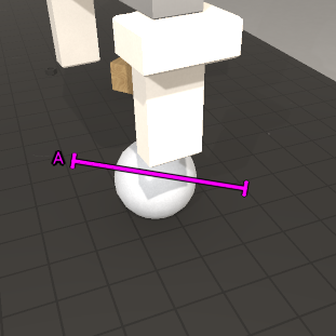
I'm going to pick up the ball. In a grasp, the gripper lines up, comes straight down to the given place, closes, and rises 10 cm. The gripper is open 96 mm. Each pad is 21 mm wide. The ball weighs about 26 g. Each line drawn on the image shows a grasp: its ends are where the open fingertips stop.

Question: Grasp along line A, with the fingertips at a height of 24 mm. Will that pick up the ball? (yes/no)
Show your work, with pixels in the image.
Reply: Open fingertips: (73, 160) and (245, 188)
Way in: clear.
The fingers overlap it by 20 mm from their tips.
Width at the pads: 42 mm
Once gripped, the pads press on it about 10° from head-on.
Weight: about 26 g
Center of mass: (155, 177), 0 mm horizontally from the middle of where it's gripped
The pads can hold that.
Answer: yes
